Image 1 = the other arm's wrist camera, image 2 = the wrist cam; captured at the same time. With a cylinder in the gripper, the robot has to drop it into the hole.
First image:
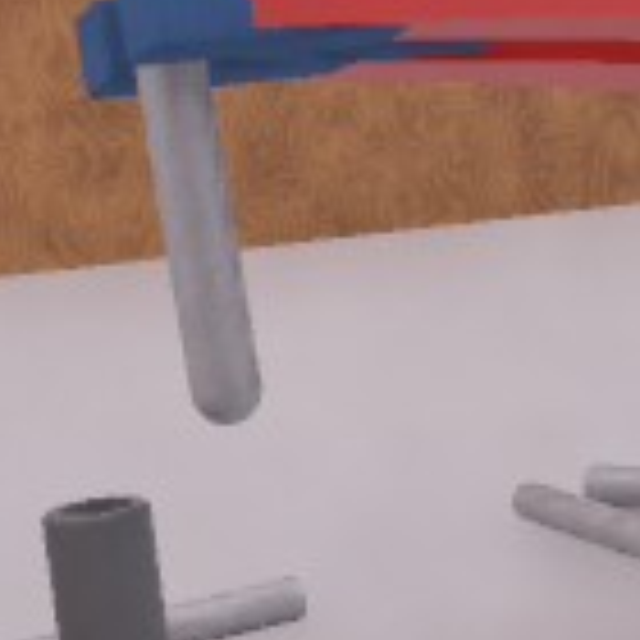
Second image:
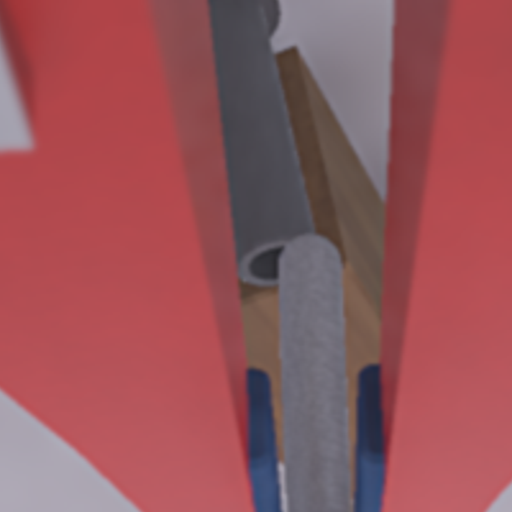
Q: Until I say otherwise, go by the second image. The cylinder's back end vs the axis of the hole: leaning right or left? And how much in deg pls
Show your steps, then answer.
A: Tip at x=309, y=240
20 mm back along its center line: x=315, y=416
If it were straight, that would be at x=348, y=413
The difference has a component of 33.6 px left
At about 10.05 px/mm, that's 33.6 / 10.05 = 3.3 mm
Its back end leans asin(3.3 / 20) = 9° that way, so its tip points right
=> 9 degrees left
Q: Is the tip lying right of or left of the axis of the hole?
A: Right
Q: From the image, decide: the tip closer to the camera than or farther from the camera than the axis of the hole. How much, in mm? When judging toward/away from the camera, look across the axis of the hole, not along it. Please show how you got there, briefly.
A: The second image: tip at x=309, y=240, hole at x=277, y=263
The first image: tip at x=232, y=424, hole at x=95, y=506
Let g be the gap along the axis, d the offset away from the second image's camera, and s the offset to the right in the second image
s ≈ 3.8 mm
In the second image it looks -1.6 mm out along the axis: 0.86 g + 0.51 d - 0.01 s = -1.6
In the first image it looks 13.0 mm across the axis (right is positive): -0.94 d + 0.34 s = 13.0
Solving: g = 5.6 mm, d = -12.5 mm
=> 12.5 mm closer
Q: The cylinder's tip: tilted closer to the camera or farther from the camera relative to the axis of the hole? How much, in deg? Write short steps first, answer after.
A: If it were straight, the cylinder would be seen about 59° from end-on
It's seen about 58° from end-on
Its back end leans 59 - 58 = 1° closer to the camera, so its tip points farther from the camera
=> 1 degree farther
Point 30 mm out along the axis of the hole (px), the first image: x=50, y=171
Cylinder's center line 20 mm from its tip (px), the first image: x=194, y=205
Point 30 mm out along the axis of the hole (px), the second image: x=331, y=506
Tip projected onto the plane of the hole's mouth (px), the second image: x=298, y=193
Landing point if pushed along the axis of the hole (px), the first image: x=239, y=485
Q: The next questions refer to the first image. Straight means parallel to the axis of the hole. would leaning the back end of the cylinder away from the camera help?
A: no
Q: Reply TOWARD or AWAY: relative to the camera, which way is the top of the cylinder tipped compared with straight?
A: AWAY
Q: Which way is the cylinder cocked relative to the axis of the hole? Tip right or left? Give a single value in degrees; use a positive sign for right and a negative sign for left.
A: +2
